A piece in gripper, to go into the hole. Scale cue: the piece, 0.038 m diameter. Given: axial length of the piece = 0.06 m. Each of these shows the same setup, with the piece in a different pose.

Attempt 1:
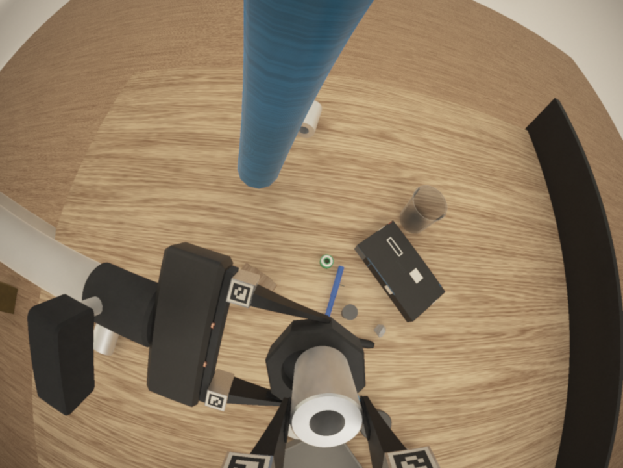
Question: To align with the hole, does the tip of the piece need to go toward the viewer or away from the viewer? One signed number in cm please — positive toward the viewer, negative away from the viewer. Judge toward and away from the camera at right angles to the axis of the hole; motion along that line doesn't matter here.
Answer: -0.9
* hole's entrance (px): (308, 373)

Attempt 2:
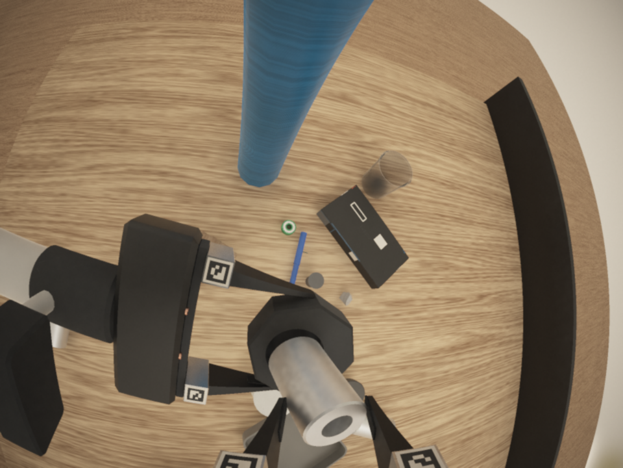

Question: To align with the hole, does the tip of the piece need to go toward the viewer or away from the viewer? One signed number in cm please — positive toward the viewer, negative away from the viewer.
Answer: +0.1
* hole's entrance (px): (295, 354)

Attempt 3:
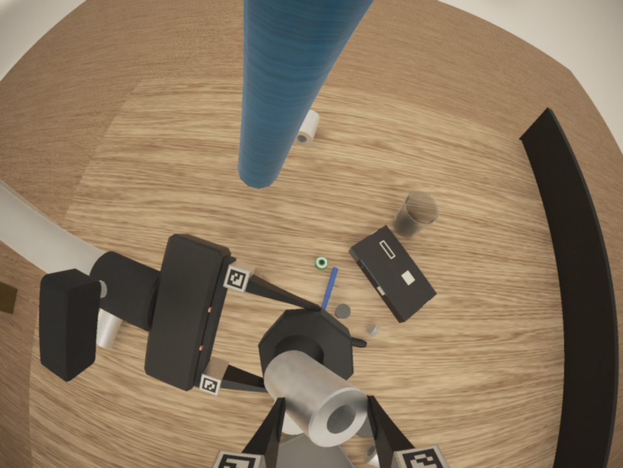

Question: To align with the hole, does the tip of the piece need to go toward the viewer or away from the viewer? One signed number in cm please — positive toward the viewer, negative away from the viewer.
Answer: +0.1
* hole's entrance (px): (298, 359)

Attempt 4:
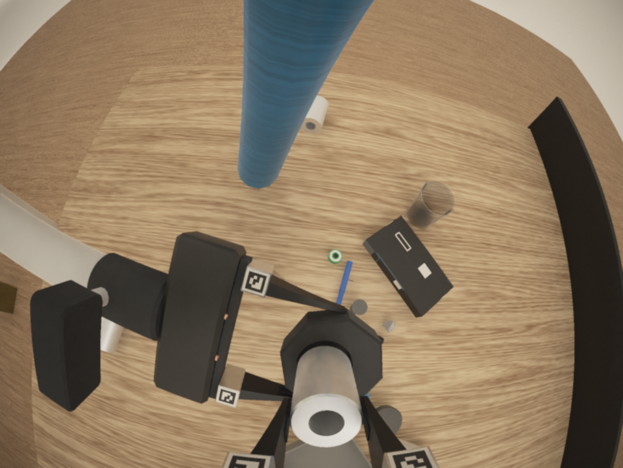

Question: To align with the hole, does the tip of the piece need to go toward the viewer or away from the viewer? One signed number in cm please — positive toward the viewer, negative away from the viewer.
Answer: 0.0
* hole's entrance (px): (324, 366)

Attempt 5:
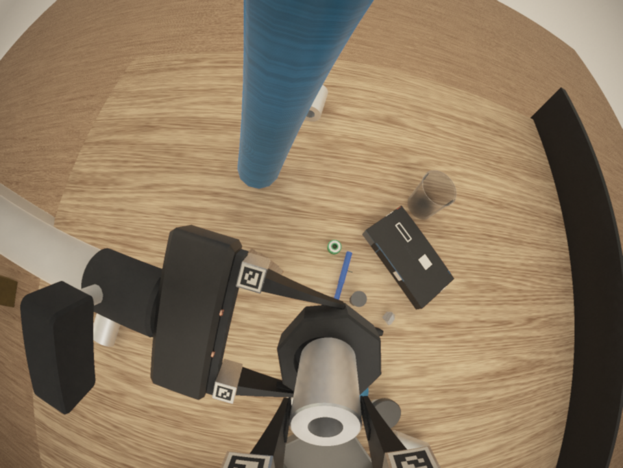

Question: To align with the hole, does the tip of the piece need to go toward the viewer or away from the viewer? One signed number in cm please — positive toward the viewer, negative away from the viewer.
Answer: -0.4
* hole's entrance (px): (322, 362)
